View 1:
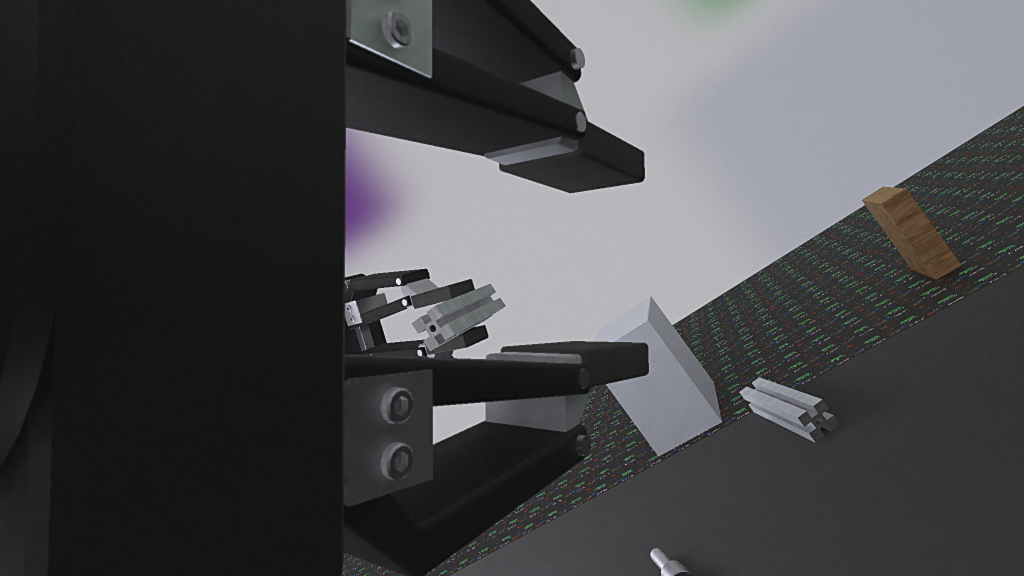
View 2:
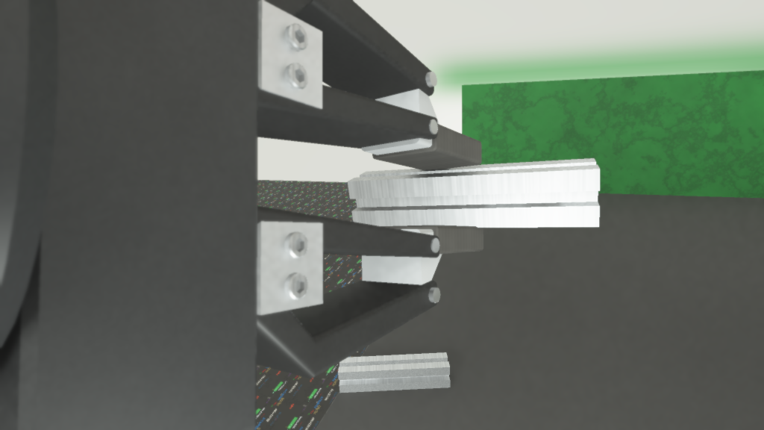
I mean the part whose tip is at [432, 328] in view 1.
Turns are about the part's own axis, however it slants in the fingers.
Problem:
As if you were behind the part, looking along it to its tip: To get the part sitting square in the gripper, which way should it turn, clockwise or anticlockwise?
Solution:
Anticlockwise

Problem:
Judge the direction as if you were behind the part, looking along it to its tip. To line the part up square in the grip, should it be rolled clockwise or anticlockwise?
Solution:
Anticlockwise

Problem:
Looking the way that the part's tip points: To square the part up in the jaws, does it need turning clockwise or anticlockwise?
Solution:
Anticlockwise
